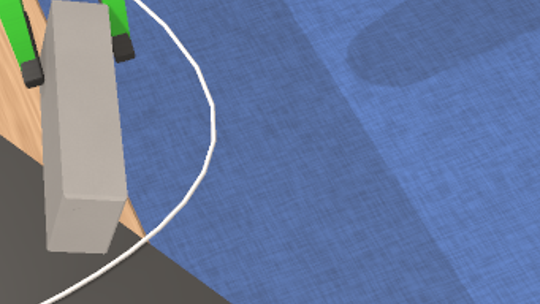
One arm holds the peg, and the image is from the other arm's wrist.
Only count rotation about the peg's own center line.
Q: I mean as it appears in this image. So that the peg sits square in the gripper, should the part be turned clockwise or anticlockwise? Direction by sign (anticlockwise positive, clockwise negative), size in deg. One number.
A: 22

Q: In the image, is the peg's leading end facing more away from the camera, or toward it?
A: toward
